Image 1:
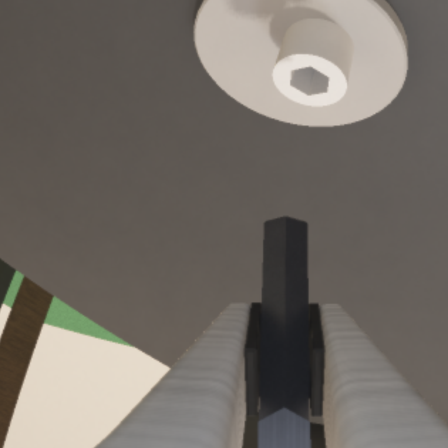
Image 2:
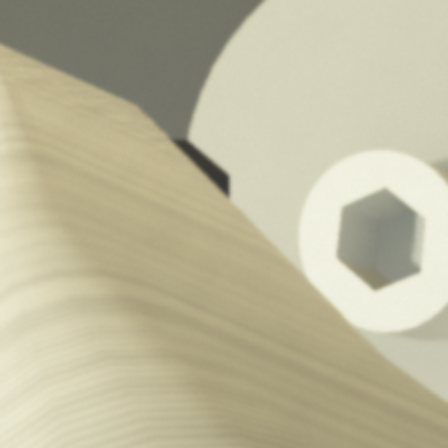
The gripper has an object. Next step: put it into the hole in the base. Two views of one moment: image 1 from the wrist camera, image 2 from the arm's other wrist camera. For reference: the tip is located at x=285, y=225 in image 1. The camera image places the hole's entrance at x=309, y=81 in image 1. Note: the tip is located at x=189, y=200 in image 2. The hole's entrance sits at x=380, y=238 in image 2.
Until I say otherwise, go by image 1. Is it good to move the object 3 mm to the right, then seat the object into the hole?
Not yet. That move goes the wrong way. Swing the object's back end 12° to the left and 2° away from the viewer, pivoting on its tip. Move the object 3 mm to the left. Then push it straight in.
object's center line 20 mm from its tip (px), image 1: x=284, y=321
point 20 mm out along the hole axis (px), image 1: x=292, y=147
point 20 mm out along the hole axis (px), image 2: x=302, y=210
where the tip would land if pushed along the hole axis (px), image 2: x=362, y=257
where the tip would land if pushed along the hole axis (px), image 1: x=320, y=84
